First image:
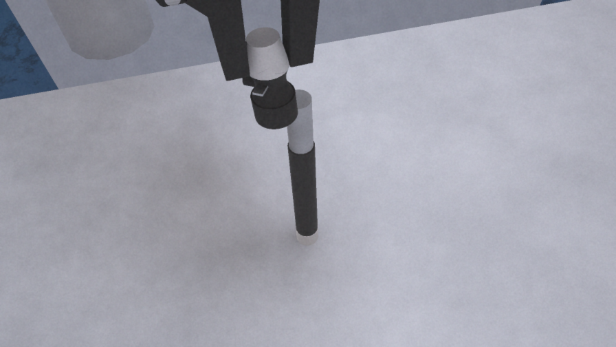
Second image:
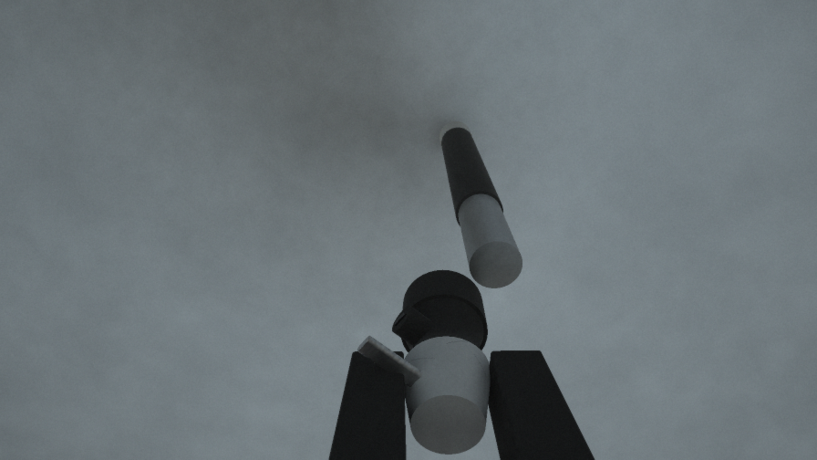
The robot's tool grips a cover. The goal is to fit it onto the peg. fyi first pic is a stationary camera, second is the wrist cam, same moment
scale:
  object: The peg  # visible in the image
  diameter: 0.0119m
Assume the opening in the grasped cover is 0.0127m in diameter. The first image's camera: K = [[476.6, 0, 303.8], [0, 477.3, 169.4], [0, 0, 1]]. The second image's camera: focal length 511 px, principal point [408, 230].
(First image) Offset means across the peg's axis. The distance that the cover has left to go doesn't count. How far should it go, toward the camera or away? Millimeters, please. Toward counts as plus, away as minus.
-11 mm

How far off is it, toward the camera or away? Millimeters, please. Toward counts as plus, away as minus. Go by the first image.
+11 mm

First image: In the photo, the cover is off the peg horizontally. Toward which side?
The left side

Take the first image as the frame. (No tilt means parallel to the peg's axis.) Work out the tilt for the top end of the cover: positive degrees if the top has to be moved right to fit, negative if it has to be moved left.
+2°

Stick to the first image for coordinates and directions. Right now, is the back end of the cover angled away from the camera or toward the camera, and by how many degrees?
Away from the camera, 2 degrees
